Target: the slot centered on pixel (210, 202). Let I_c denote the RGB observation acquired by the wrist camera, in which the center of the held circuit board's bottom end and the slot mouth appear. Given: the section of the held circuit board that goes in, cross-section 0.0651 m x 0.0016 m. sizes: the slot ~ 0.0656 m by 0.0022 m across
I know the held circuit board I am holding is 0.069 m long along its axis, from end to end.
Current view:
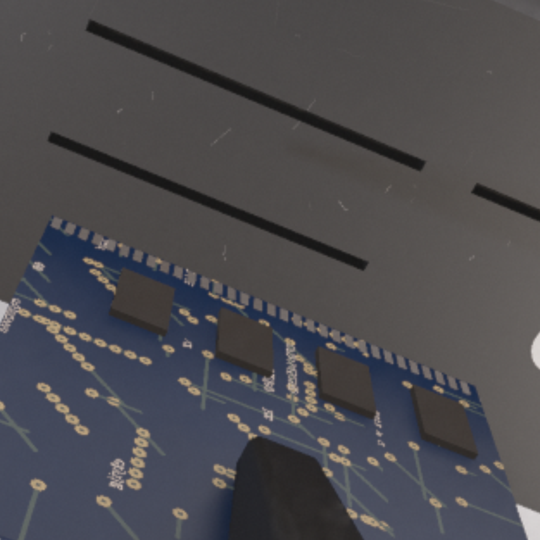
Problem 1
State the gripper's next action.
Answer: Move the held circuit board 10 mm to the left and 8 mm further from the camera. Then guide it straight in.
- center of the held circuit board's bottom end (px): (265, 306)
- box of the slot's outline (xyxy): [50, 132, 366, 270]
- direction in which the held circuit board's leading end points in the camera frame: [0.12, -0.52, 0.85]
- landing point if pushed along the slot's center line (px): (269, 167)
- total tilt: 2 deg
